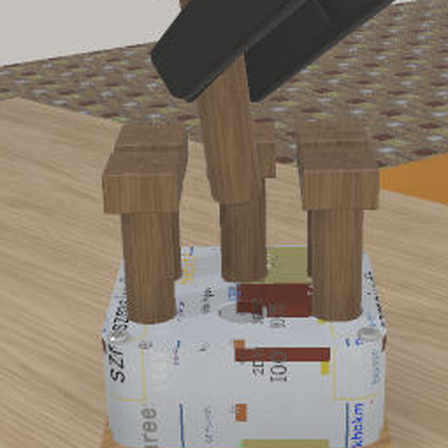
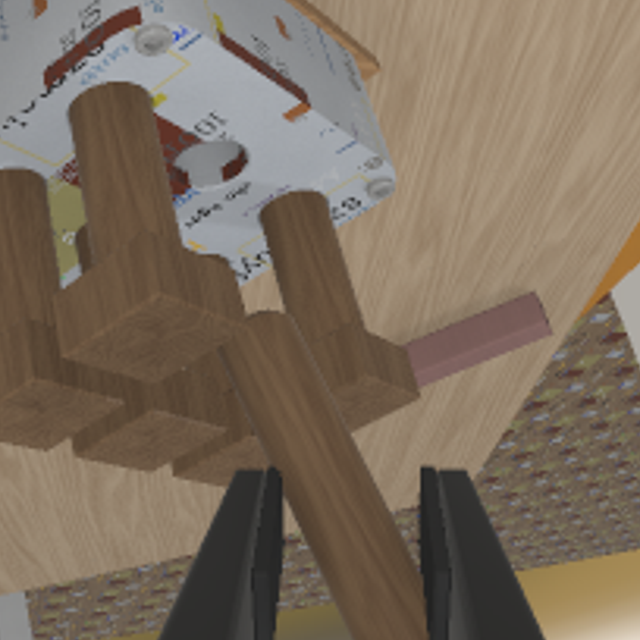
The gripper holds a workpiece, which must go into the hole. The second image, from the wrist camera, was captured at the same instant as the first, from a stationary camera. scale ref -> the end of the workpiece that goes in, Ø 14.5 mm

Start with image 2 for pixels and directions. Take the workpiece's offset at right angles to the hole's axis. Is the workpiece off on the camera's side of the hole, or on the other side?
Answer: the other side
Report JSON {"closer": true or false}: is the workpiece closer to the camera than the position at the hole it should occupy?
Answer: {"closer": false}
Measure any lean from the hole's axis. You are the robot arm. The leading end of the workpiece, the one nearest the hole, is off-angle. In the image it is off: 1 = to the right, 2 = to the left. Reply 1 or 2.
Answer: 2
